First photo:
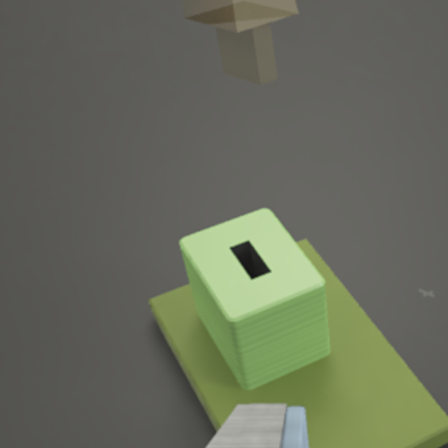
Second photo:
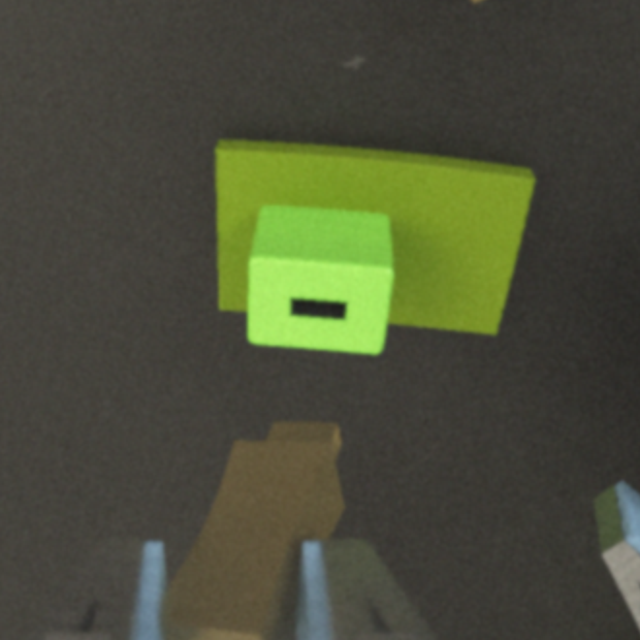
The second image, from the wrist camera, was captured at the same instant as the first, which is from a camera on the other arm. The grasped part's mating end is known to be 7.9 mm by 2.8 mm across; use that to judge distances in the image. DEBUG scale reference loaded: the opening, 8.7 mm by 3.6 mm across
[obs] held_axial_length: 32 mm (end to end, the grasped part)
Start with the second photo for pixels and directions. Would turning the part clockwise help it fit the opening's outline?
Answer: Yes.
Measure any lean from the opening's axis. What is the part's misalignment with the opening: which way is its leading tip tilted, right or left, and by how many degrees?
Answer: Right, 11.6 degrees
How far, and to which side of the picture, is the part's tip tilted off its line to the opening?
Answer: 11.6° to the right
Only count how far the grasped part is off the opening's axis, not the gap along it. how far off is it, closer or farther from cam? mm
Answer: closer, 4.3 mm
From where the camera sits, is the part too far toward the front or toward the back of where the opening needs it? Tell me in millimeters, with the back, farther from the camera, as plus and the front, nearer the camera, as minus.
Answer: -4.3 mm
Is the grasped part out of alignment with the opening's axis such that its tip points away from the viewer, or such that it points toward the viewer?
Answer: Away
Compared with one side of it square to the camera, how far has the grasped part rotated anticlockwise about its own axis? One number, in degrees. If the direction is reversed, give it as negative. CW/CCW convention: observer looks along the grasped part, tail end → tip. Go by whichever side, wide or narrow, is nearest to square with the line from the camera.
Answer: 27.3
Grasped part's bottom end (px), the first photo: (250, 76)
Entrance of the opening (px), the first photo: (250, 259)
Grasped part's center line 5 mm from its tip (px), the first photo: (244, 37)
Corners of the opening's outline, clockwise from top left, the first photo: (228, 247), (249, 239), (272, 272), (251, 280)
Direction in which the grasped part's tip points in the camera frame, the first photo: [0.05, 0.80, 0.59]
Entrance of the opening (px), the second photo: (318, 308)
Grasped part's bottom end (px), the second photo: (308, 430)
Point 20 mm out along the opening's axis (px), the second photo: (311, 397)
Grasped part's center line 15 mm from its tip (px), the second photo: (271, 521)
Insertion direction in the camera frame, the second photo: [0.13, -0.74, 0.66]
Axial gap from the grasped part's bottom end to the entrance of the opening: 30.5 mm
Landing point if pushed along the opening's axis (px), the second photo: (318, 285)
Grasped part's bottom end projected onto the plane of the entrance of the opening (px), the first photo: (274, 249)
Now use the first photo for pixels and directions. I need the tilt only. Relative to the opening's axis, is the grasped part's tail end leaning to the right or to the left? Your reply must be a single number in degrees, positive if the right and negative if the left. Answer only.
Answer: -0.7
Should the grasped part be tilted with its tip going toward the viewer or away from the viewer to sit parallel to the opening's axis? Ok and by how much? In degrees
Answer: 12.1 degrees away
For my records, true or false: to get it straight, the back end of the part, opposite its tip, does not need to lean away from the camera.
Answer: True
